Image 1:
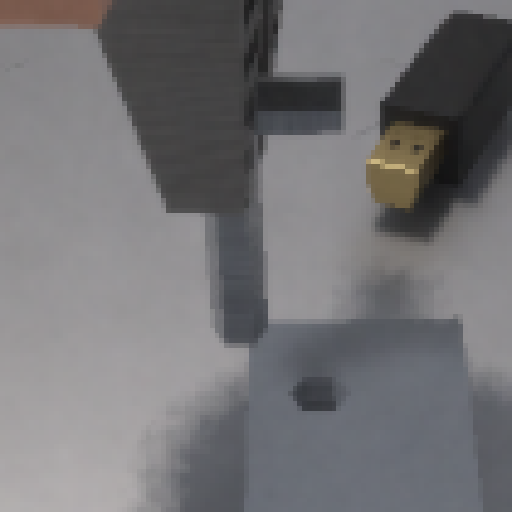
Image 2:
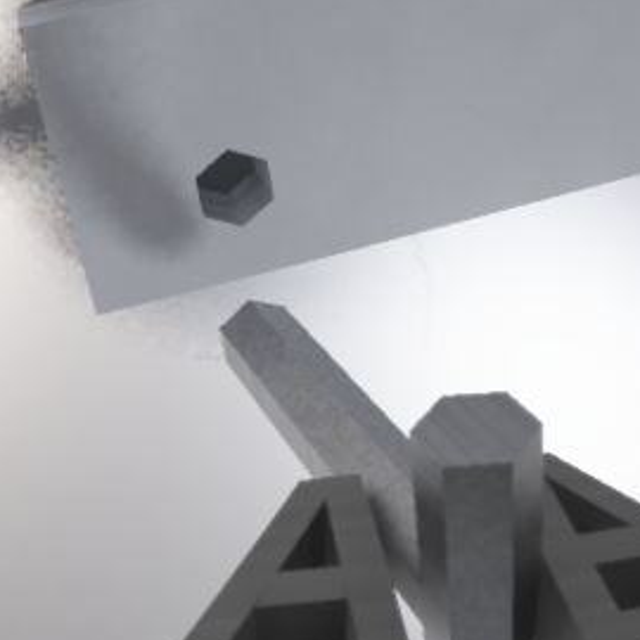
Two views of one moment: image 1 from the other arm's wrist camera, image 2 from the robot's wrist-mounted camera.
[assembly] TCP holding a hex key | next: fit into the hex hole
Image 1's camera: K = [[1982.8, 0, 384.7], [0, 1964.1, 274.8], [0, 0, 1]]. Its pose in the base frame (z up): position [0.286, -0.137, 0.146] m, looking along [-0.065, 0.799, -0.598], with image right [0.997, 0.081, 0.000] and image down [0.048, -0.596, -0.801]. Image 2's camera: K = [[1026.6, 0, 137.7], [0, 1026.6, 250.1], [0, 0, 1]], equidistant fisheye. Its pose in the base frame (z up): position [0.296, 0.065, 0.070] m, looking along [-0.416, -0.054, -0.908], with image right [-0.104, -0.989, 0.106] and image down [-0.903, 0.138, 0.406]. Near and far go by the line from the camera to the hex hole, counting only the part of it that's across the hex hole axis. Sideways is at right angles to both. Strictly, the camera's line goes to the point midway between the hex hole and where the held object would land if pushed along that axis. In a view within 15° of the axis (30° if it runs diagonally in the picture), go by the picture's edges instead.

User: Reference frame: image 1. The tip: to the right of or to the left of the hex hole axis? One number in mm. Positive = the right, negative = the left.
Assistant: -9.4
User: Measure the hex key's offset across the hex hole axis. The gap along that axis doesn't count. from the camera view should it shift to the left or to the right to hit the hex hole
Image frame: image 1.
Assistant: to the right
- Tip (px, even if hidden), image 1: (240, 330)
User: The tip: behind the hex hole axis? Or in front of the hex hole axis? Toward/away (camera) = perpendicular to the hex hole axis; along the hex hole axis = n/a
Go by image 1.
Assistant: Behind
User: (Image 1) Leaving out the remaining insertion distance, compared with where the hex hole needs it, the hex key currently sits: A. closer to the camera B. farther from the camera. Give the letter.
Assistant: B
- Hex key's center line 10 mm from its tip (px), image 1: (236, 273)
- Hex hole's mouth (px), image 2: (235, 188)
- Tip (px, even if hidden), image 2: (253, 332)
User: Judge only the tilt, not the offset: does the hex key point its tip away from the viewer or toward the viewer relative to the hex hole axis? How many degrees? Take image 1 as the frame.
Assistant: 9° away
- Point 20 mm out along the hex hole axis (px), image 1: (316, 265)
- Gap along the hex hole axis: 8.9 mm
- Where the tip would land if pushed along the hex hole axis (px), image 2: (233, 286)
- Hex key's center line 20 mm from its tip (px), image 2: (356, 455)
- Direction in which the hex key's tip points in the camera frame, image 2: [-0.26, -0.36, 0.90]
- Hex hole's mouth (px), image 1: (319, 393)
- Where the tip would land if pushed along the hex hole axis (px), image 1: (243, 385)
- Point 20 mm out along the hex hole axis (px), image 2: (288, 287)
